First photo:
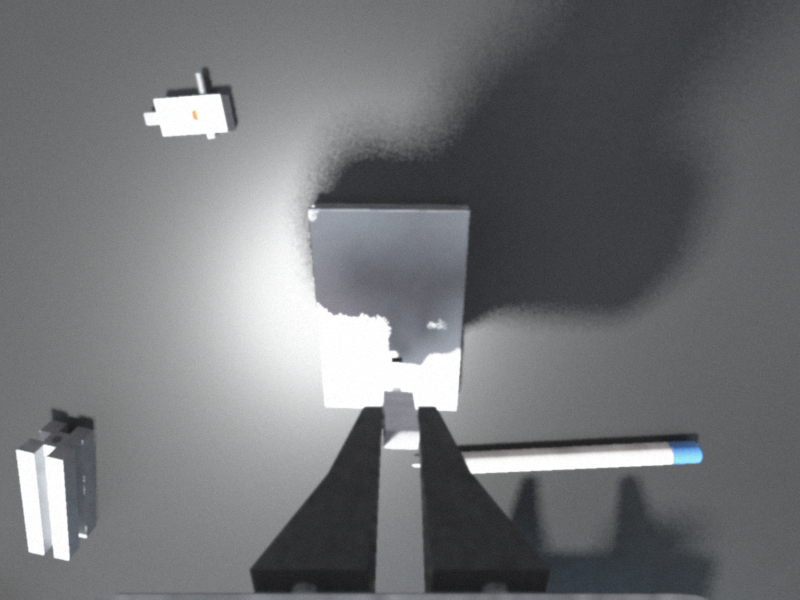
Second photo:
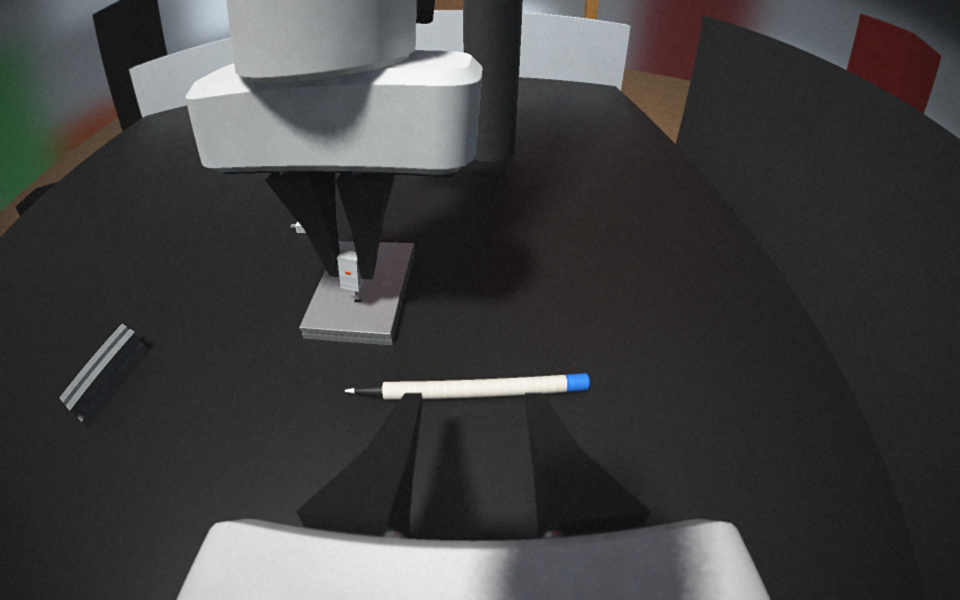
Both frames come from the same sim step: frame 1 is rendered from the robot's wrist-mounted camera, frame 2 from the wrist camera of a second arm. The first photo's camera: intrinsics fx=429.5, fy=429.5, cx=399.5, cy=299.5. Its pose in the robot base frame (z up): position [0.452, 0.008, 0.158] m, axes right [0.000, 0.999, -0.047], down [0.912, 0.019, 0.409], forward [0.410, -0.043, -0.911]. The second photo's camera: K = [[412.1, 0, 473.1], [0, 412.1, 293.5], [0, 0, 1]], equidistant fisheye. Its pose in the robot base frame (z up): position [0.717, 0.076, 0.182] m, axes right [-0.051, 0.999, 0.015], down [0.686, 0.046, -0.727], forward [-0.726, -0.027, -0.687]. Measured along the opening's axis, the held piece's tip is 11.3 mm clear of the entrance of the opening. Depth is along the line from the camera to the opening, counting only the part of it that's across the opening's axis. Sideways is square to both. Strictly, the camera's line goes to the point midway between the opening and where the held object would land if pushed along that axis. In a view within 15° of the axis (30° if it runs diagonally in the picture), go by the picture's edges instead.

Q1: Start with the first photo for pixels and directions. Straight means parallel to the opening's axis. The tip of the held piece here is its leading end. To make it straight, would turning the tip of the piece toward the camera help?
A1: Yes

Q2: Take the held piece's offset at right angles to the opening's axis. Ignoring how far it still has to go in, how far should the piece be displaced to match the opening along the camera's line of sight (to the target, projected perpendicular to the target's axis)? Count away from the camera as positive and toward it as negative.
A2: -5.8 mm

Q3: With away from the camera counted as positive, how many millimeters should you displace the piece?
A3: -5.8 mm

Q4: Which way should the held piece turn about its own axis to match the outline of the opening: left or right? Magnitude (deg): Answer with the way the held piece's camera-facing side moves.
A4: Unclear from this view: probably between 22° left and 7° right. A closer look or another angle would help.

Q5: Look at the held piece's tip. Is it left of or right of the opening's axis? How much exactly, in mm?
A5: 1.0 mm right

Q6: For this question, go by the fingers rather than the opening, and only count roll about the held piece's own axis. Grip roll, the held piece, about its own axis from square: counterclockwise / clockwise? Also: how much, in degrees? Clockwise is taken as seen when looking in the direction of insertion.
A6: Hard to tell from this view: somewhere between 17° clockwise and 13° counterclockwise. A closer look or another angle would help.

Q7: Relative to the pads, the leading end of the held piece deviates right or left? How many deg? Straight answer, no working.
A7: 4° left

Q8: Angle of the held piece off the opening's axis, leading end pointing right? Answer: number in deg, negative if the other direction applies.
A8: -6

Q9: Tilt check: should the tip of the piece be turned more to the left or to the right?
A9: right
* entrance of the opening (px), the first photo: (396, 360)
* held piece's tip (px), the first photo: (396, 388)
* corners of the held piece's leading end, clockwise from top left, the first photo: (391, 386), (401, 387), (401, 391), (391, 390)
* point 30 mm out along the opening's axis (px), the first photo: (391, 407)
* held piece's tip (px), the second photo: (352, 294)
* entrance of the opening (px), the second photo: (357, 300)
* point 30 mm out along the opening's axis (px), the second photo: (348, 262)
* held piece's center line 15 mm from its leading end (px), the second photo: (350, 274)
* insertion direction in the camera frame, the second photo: [-0.02, 0.73, 0.69]
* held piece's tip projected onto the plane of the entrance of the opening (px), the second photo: (356, 307)
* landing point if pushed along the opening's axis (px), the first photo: (397, 372)
